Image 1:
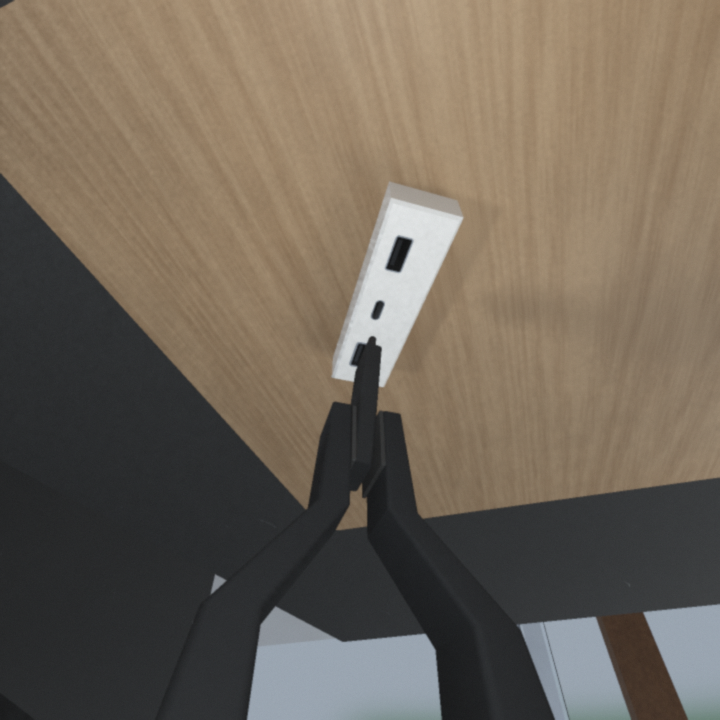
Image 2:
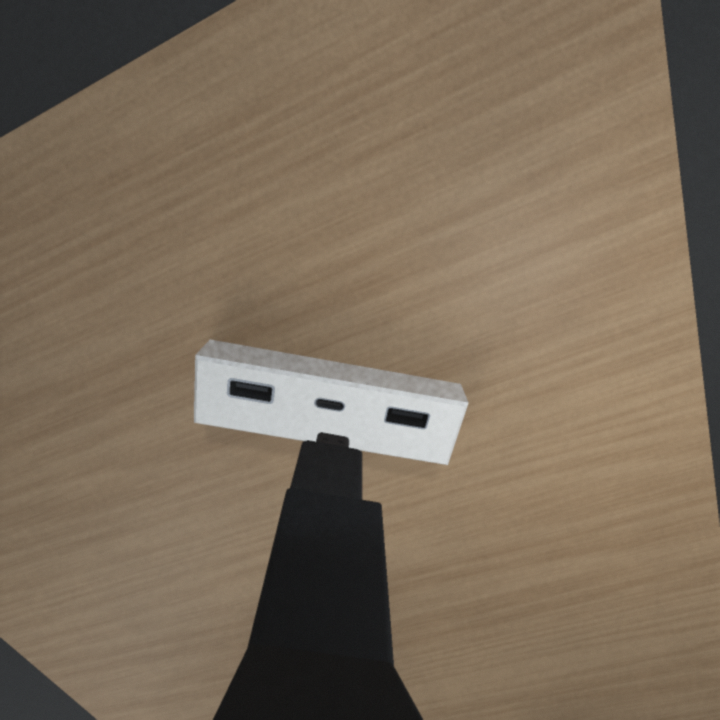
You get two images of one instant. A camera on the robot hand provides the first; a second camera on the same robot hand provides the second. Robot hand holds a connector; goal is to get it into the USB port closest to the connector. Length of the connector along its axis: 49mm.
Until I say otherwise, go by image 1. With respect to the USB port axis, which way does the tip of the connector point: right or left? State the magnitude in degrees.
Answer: right, 5°
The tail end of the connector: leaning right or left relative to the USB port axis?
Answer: left
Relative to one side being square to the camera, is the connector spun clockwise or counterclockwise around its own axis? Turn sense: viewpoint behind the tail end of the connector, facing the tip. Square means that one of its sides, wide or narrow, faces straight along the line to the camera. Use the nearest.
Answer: clockwise
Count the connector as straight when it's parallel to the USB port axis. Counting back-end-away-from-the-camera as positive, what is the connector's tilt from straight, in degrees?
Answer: -2 degrees
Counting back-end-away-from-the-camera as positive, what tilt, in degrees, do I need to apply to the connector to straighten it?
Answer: 2 degrees
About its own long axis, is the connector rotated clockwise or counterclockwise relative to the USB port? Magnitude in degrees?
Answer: clockwise, 1°
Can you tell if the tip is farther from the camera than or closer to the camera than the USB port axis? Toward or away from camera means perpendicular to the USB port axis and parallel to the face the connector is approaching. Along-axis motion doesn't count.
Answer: closer
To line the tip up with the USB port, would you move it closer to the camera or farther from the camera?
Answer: farther
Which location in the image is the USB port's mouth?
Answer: (377, 310)
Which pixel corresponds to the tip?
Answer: (369, 344)
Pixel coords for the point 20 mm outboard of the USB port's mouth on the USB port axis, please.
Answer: (379, 347)
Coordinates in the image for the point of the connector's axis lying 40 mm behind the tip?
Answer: (358, 446)
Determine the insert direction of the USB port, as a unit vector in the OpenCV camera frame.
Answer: [0.00, -0.70, 0.71]
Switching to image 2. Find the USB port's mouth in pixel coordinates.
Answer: (329, 404)
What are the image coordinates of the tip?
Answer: (333, 438)
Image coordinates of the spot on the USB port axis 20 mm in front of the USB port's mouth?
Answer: (322, 443)
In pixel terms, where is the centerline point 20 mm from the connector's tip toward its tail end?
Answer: (326, 486)
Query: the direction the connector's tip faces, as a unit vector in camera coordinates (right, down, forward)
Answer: [0.01, -0.33, 0.95]
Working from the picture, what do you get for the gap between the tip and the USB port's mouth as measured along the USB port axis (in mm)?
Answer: 22.4 mm
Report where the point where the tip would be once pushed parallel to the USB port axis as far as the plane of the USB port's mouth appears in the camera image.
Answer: (339, 394)
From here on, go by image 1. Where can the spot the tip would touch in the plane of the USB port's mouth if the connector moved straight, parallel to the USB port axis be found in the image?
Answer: (369, 303)
